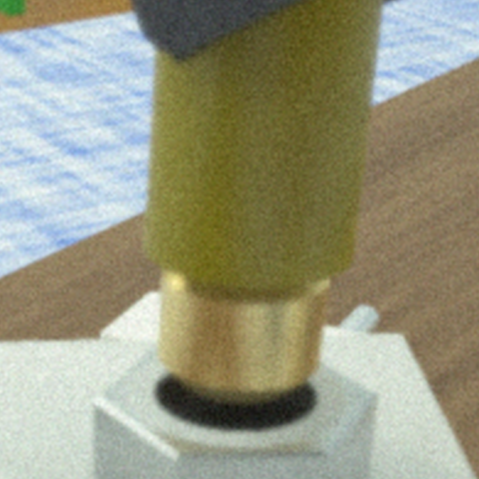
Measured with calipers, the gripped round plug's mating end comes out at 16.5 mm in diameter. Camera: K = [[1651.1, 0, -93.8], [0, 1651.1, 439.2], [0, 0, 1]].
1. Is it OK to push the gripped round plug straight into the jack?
Yes. It's lined up and straight, so slide it straight in.

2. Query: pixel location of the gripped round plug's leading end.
x=235, y=378

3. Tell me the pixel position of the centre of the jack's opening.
x=235, y=394

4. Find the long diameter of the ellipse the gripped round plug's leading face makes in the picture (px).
114 px

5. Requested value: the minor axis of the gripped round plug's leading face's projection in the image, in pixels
46 px

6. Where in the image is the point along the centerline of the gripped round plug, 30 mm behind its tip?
x=261, y=90

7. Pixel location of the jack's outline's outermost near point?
x=233, y=432

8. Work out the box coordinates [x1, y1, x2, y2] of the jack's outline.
[153, 359, 318, 433]

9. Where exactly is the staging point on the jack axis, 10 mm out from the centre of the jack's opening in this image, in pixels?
x=240, y=306

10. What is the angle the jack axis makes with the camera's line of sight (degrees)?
63°

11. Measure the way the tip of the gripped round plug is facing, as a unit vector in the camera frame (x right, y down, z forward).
[0.01, 0.89, 0.46]

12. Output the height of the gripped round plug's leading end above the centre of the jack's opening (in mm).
2 mm

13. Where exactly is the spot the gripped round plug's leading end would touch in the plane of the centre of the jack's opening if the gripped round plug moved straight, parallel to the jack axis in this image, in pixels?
x=235, y=394
